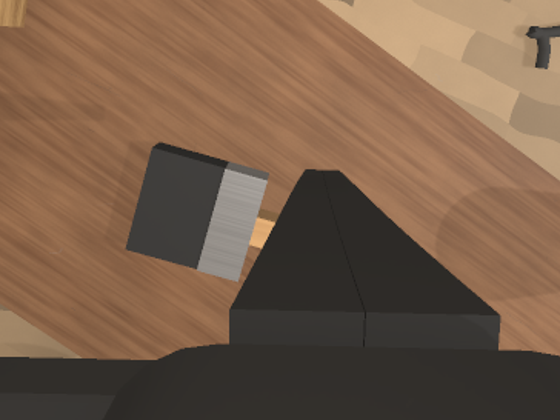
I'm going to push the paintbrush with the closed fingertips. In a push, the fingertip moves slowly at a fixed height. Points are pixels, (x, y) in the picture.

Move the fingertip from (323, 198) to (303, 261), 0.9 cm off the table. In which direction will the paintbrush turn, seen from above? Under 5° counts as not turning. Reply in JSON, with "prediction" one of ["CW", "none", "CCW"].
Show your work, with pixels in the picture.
In the picture, it goes mostly down.
The center of mass is at (238, 221).
The push's line passes right of the center of mass.
Pushing down, right of the center of mass, turns it clockwise.
Answer: {"prediction": "CW"}
